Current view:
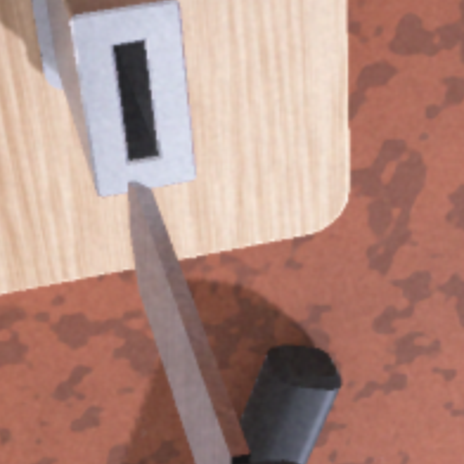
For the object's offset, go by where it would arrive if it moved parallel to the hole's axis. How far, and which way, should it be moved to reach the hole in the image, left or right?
5 mm right
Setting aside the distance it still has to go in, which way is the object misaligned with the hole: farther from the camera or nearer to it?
Farther
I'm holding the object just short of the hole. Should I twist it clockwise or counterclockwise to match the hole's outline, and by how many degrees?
Counterclockwise, 5 degrees.
